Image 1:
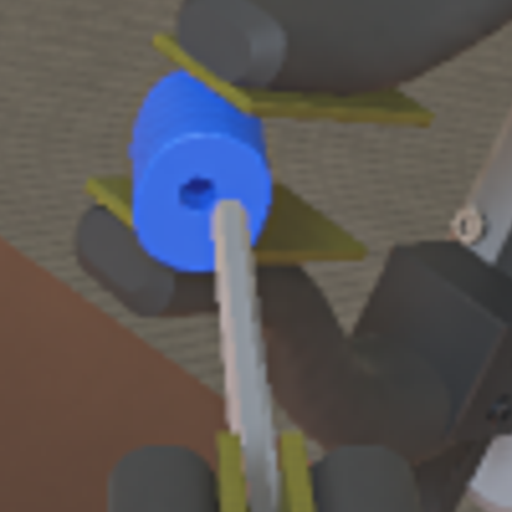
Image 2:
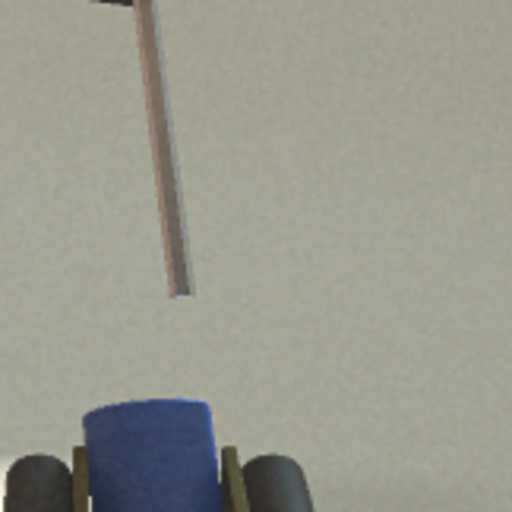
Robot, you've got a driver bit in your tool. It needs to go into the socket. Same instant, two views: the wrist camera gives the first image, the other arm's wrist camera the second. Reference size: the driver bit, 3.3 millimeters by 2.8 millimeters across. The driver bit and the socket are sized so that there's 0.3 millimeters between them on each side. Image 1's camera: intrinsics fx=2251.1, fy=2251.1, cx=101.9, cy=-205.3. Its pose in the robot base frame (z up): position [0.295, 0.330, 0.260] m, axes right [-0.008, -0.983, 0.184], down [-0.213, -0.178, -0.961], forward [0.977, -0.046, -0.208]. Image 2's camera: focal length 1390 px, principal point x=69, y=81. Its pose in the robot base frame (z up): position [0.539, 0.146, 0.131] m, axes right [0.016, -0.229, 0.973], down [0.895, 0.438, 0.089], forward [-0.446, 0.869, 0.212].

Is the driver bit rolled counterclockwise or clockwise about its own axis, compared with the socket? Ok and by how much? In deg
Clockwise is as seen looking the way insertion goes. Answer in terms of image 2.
Hard to tell from this view: probably between 8 degrees counterclockwise and 44 degrees counterclockwise. I'd look again from closer, or from another side.
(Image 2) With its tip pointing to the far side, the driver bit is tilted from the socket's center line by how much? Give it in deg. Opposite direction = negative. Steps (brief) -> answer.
Tip at x=183, y=297
30 mm back along its center line: x=154, y=79
If it were straight, that would be at x=154, y=79
The difference has a component of 0.1 px to the far side
At about 3.21 px/mm, that's 0.1 / 3.21 = 0.0 mm
Its back end leans asin(0.0 / 30) = 0° that way
=> 0
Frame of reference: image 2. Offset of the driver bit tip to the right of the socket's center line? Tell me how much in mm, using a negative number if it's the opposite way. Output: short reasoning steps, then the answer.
Tip at x=183, y=297, socket at x=151, y=412
Gap along the axis ≈ 13.5 mm
Pushed straight in, it lands at x=197, y=407
Its miss has a component of 45.9 px right
Scale that way ≈ 8.47 px/mm
Offset = 45.9 / 8.47 = 5.4 mm
=> 5.4
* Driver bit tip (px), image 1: x=229, y=213
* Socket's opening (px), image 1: x=198, y=195
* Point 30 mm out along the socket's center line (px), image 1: x=211, y=356
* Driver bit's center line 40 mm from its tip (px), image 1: x=254, y=462
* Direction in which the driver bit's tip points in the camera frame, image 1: [0.01, -0.29, 0.96]
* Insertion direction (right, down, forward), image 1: [0.01, -0.29, 0.96]
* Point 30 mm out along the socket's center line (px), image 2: x=124, y=177
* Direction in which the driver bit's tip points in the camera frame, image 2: [0.09, 0.90, -0.43]
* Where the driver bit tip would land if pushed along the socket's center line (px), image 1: x=222, y=149
